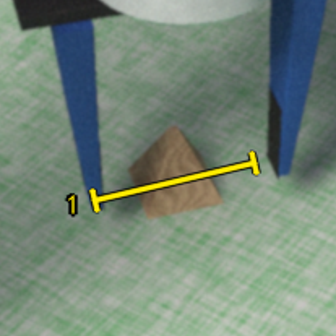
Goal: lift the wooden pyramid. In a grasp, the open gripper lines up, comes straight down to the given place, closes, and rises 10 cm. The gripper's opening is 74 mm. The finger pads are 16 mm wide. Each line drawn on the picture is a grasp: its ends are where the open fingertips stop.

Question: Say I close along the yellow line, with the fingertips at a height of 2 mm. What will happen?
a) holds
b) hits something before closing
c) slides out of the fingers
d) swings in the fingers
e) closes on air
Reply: a
